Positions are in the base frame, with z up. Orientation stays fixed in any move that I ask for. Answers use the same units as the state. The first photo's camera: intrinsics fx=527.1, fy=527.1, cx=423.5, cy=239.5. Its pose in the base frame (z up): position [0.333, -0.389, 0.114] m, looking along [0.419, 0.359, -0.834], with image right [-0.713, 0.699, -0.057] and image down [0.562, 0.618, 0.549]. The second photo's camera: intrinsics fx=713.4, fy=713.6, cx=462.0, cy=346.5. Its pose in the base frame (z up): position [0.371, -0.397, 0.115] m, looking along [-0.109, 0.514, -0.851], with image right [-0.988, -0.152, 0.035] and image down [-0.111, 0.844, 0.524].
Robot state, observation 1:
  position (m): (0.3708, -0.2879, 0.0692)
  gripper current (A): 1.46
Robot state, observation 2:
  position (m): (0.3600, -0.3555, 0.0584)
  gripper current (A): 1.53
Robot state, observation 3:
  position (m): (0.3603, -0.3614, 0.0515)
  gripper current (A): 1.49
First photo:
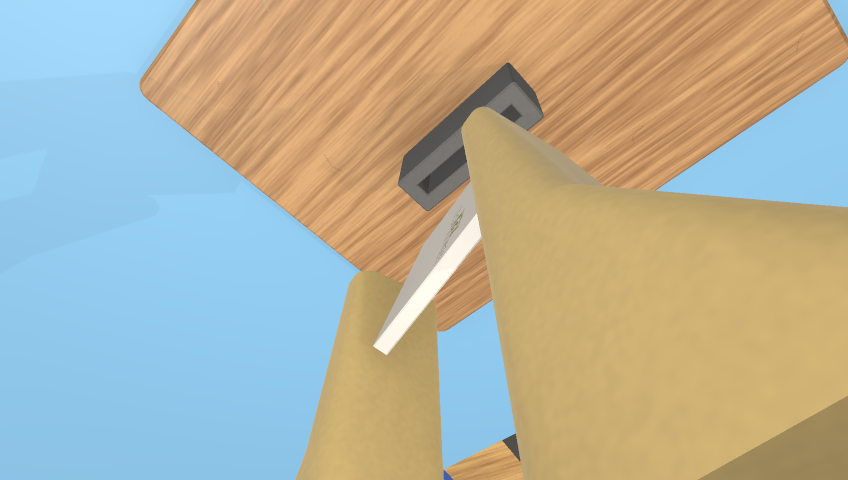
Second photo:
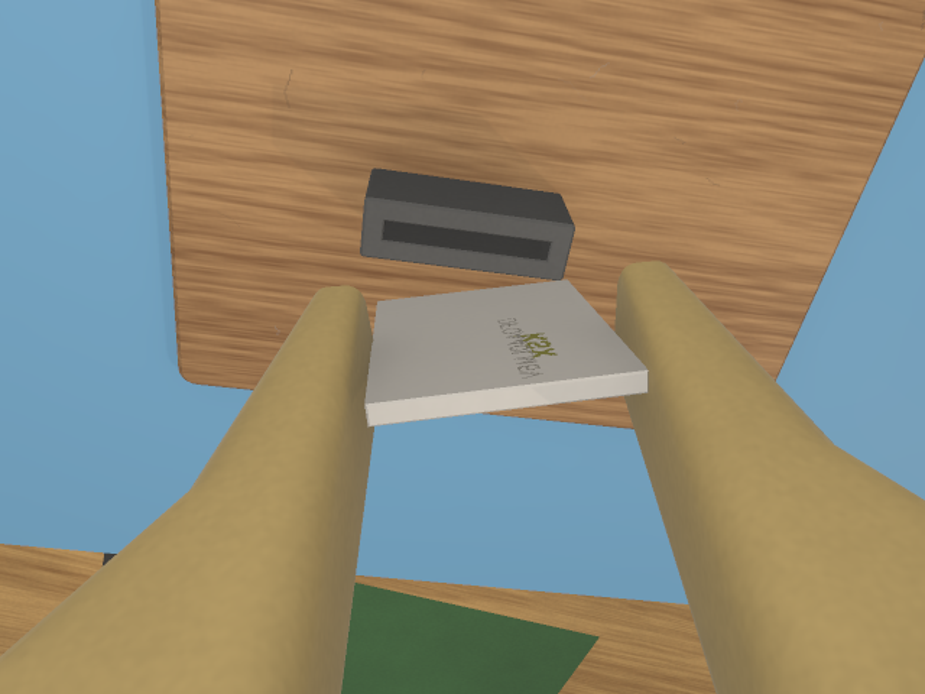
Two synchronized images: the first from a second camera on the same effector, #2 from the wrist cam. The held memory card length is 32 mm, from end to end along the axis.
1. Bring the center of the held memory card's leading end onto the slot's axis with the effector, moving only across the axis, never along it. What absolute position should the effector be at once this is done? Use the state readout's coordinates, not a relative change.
(0.3603, -0.3610, 0.0515)

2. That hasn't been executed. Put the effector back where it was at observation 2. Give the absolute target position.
(0.3600, -0.3555, 0.0584)
